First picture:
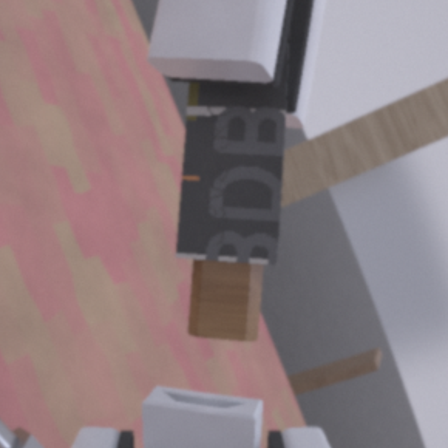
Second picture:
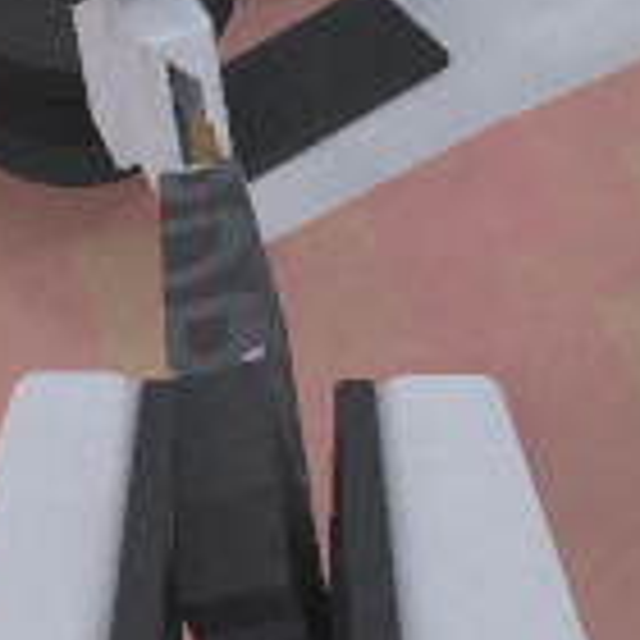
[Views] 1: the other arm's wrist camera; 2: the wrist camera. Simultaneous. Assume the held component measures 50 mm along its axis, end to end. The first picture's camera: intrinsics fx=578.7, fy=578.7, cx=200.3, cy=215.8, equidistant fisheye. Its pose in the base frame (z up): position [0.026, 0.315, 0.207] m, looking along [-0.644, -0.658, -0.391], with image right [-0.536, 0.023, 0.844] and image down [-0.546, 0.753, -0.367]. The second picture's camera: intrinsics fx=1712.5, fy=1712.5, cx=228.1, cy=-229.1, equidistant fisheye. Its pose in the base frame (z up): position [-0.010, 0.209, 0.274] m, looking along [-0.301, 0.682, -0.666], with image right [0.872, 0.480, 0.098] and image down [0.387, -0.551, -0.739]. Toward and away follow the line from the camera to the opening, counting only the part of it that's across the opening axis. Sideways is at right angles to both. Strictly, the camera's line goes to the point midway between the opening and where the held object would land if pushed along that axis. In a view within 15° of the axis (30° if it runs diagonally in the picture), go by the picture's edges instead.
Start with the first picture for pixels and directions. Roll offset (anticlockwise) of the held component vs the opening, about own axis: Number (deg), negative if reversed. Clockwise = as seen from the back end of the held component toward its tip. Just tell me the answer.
7
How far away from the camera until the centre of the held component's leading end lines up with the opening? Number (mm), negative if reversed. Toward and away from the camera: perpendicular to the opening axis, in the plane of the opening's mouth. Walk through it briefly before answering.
The first picture: tip at [221, 338], opening at [202, 400]
The second picture: tip at [214, 163], opening at [192, 127]
Let g be the gap along the axis, d the offset away from the first picture's camera, and s the offset to the right in the first picture
s ≈ 2.5 mm
In the first picture it looks 8.7 mm out along the axis: 0.88 g + 0.47 d - 0.01 s = 8.7
In the second picture it looks 0.0 mm across the axis (right is positive): -1.0 d + 0.09 s = 0.0
Solving: g = 9.8 mm, d = 0.2 mm
So: -0.2
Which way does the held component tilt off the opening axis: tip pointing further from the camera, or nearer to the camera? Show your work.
If it were straight, the held component would be seen about 68° from end-on
It's seen about 82° from end-on
Its back end leans 82 - 68 = 14° further from the camera, so its tip points nearer to the camera
So: nearer
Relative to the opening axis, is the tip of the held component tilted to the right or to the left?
left
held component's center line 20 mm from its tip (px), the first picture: [232, 197]
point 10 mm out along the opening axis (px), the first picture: [203, 337]
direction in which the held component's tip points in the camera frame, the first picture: [-0.07, 0.99, -0.07]
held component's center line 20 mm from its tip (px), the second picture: [231, 329]
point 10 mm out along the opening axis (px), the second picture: [230, 189]
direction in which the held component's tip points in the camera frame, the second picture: [-0.06, -0.32, 0.95]
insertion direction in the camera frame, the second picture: [-0.30, -0.27, 0.92]
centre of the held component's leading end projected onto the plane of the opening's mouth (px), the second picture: [178, 103]
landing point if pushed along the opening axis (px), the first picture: [220, 400]
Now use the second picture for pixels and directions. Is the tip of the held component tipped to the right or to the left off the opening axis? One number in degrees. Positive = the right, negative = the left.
13
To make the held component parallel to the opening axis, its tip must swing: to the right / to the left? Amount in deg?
13 degrees left
